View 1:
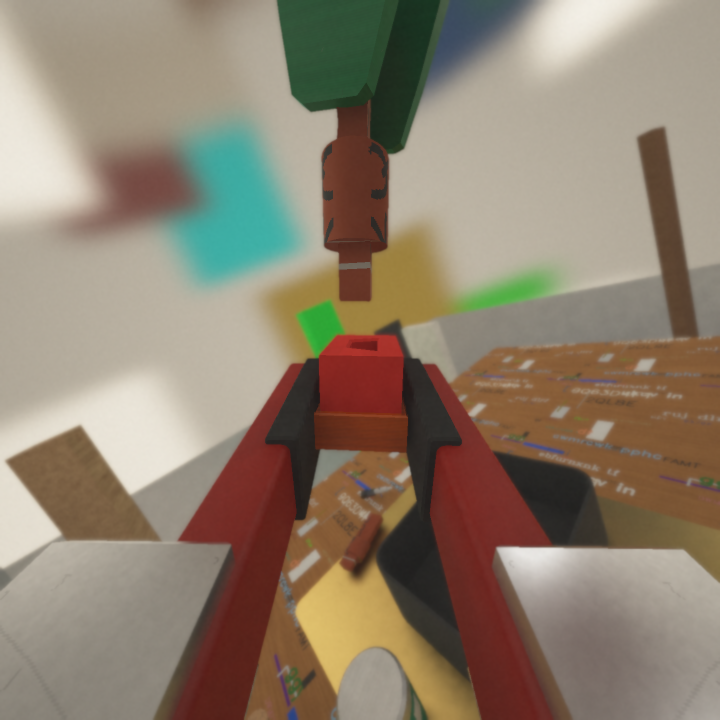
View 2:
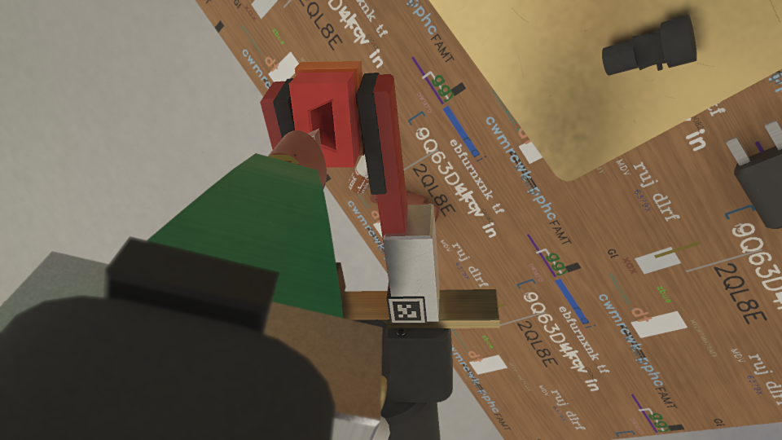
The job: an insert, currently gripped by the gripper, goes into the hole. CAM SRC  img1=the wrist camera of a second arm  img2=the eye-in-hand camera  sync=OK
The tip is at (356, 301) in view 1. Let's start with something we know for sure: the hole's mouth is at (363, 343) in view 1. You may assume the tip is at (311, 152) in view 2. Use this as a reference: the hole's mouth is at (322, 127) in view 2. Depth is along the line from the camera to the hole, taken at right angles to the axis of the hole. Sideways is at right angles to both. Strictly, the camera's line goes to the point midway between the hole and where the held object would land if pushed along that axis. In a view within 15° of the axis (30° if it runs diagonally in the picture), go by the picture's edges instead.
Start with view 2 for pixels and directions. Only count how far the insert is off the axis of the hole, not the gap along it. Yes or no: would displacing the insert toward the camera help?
Yes
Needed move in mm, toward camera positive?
4.8 mm
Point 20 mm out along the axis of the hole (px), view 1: (364, 269)
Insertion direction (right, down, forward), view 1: [0.00, 0.97, 0.23]
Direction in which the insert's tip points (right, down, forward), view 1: [0.00, 0.98, 0.21]
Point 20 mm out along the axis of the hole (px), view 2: (309, 149)
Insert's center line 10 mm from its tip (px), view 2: (303, 164)
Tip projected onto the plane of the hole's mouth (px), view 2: (318, 139)
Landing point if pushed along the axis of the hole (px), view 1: (356, 346)
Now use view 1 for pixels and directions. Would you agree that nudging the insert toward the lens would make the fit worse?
Yes
